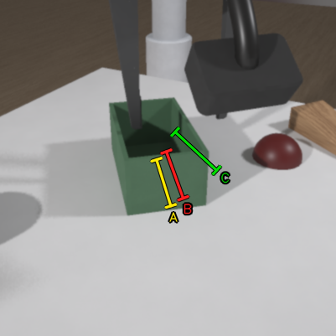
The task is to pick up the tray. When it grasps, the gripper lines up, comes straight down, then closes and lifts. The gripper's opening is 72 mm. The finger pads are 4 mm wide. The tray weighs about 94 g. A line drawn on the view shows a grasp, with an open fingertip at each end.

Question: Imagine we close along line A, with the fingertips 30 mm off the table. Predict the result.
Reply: It's held firmly, and lifts cleanly.
